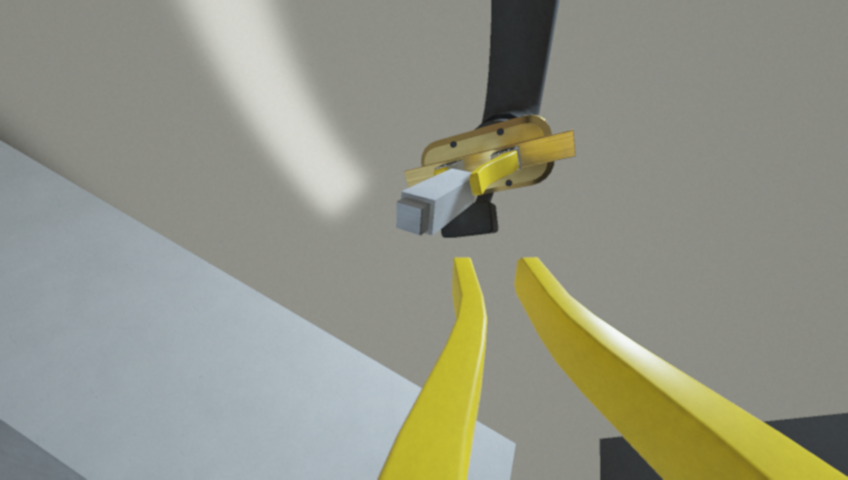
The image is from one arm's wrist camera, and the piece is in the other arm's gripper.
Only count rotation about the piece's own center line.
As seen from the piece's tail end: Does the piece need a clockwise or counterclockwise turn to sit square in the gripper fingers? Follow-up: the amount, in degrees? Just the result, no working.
clockwise, 21 deg
